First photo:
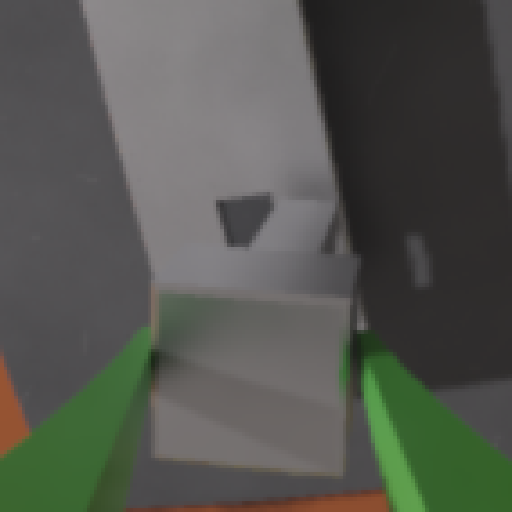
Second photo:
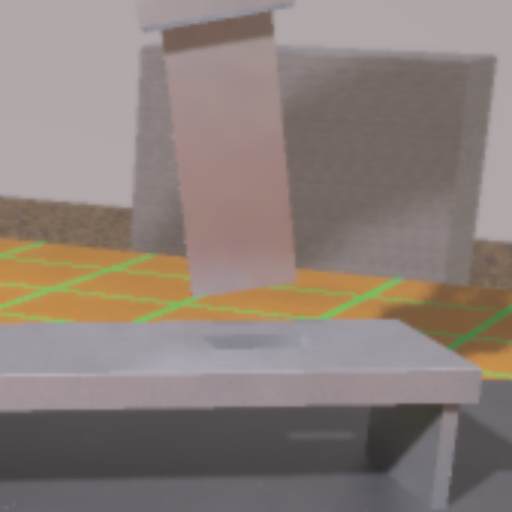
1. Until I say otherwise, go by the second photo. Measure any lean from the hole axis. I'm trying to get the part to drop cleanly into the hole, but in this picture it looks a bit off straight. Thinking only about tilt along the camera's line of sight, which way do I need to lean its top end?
Away from the camera

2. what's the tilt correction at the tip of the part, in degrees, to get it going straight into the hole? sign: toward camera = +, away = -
+3°

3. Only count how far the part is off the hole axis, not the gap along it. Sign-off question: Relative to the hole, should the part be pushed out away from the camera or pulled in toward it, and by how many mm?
In toward the camera, 12.1 mm

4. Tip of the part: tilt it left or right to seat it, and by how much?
Left by 10°

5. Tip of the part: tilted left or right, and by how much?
Right by 10°

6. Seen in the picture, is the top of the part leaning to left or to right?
left

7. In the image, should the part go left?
No
